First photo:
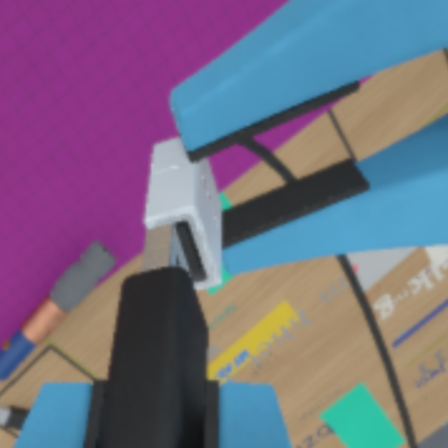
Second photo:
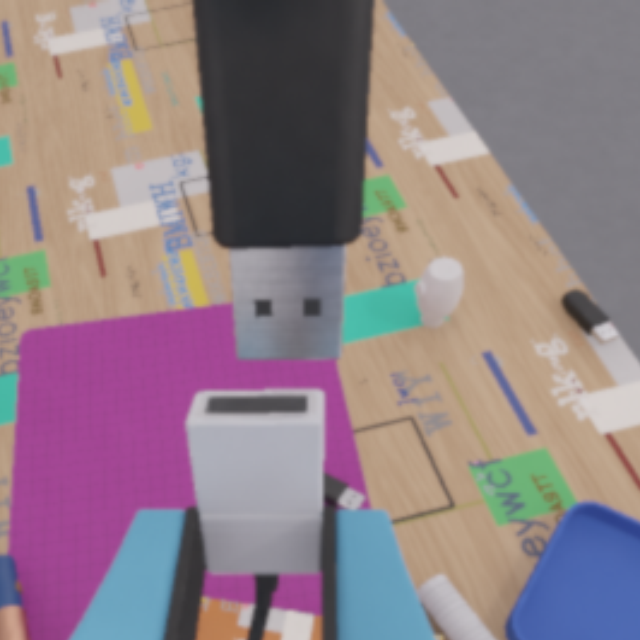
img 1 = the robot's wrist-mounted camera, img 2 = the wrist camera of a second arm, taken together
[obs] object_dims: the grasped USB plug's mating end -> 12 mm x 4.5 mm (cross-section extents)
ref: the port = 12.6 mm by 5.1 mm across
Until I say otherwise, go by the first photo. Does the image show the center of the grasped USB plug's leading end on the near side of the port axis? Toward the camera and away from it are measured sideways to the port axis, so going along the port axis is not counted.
Yes

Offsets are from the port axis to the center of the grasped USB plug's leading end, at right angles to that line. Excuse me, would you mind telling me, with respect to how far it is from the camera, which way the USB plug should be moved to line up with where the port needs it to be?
Farther from the camera

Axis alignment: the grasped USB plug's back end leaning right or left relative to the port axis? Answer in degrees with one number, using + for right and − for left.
-0.3

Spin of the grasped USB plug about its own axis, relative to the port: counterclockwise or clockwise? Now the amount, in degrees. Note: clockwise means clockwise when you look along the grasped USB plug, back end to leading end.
1.9° clockwise
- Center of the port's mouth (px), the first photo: (184, 254)
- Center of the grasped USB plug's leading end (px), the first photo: (170, 257)
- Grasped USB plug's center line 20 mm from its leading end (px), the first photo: (163, 345)
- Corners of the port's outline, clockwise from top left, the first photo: (157, 227), (187, 218), (208, 279), (181, 286)
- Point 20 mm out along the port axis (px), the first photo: (179, 336)
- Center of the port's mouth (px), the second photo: (256, 404)
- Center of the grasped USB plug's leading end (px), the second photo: (290, 353)
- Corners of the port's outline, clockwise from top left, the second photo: (208, 396), (308, 394), (307, 413), (202, 415)
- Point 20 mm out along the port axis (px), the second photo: (245, 217)
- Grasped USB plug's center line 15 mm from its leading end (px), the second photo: (287, 202)
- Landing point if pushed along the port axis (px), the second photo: (291, 401)
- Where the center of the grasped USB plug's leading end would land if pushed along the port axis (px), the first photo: (172, 234)
